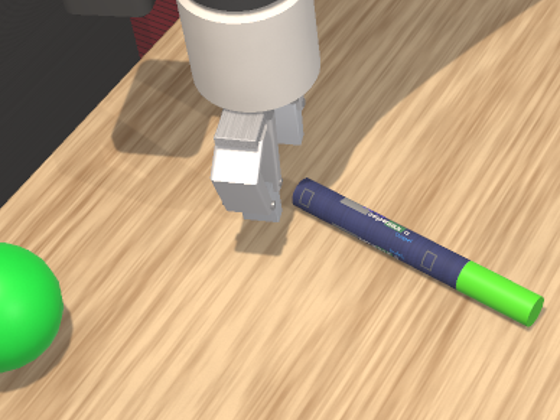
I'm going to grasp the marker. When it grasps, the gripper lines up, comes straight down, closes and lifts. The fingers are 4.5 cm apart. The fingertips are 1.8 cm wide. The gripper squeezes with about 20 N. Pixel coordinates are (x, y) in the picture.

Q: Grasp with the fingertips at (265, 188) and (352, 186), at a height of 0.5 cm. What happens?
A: It slips out as the fingers close.
